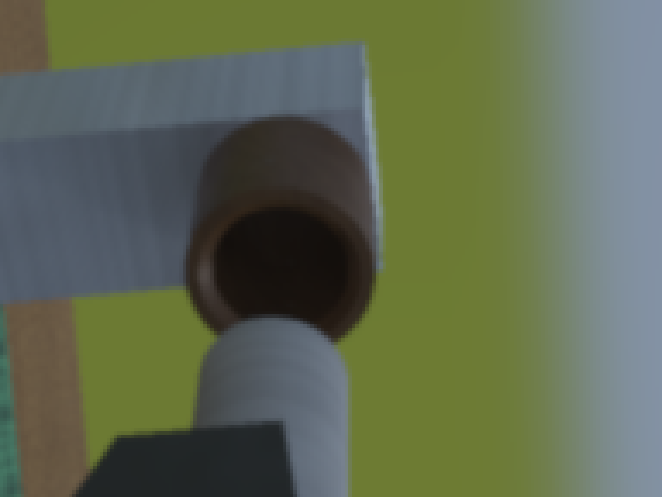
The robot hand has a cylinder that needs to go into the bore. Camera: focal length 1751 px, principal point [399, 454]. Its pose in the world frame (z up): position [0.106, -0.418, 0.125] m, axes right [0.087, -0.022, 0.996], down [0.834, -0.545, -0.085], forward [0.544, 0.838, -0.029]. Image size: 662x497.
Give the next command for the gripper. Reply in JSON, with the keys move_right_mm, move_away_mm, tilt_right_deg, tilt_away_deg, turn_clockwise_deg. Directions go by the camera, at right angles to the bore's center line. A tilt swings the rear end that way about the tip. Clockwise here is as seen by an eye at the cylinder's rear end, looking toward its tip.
{"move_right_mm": -0.2, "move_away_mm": 0.0, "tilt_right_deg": 0, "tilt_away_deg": 0, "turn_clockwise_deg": 0}

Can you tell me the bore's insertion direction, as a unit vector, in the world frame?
[0.00, 1.00, 0.00]

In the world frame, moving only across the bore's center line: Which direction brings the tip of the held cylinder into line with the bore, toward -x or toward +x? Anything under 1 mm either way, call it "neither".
neither

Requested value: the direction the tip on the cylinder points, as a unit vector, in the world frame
[0.00, 1.00, 0.00]

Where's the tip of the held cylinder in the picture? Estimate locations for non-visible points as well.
[273, 383]

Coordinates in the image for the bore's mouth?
[280, 275]

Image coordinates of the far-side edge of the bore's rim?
[275, 335]

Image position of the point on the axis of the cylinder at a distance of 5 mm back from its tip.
[271, 411]

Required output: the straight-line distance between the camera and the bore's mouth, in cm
18.3 cm

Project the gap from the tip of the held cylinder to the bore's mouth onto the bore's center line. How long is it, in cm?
2.20 cm

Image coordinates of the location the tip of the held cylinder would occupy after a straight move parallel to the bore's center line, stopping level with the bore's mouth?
[281, 275]
